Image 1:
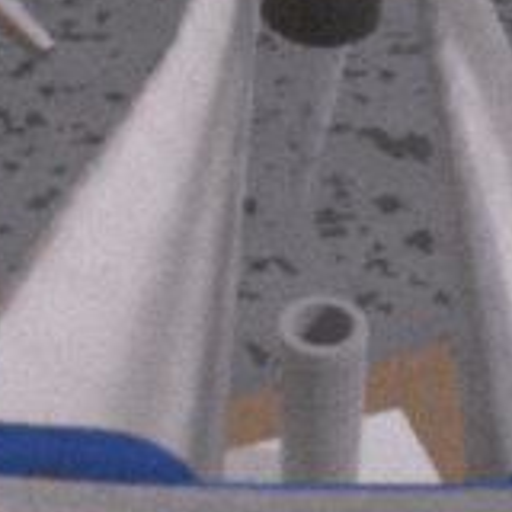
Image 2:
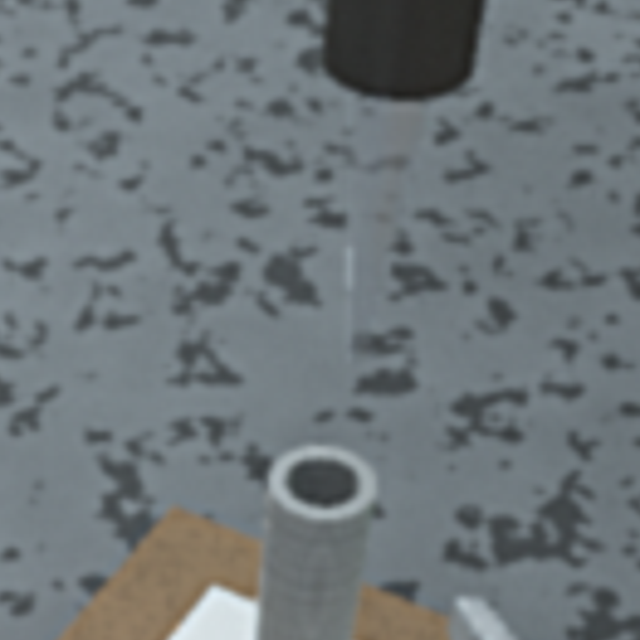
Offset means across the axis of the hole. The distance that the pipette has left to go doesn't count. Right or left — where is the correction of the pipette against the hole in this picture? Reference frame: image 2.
Left
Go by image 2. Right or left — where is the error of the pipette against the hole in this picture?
Right
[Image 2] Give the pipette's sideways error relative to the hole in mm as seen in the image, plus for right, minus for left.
+2.2 mm
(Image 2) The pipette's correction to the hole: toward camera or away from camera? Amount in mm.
Away from camera, 4.2 mm.
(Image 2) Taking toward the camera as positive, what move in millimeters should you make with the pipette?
-4.2 mm
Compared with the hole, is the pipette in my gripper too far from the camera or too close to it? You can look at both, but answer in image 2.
It's too close to the camera.
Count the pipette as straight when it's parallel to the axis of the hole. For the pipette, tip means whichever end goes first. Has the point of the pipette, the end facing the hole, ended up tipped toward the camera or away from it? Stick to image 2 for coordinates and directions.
Toward the camera
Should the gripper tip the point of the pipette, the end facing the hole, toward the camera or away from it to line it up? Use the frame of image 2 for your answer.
Away from it
